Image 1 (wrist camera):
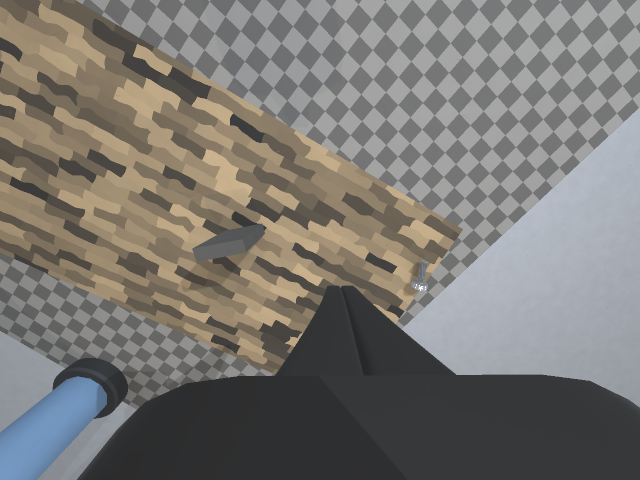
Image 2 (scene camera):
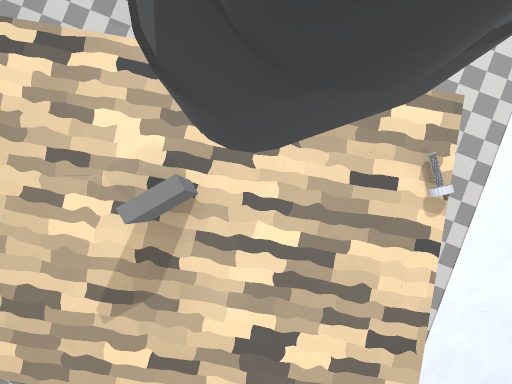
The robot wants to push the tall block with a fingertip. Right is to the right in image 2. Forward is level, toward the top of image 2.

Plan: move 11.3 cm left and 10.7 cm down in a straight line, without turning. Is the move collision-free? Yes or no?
Yes
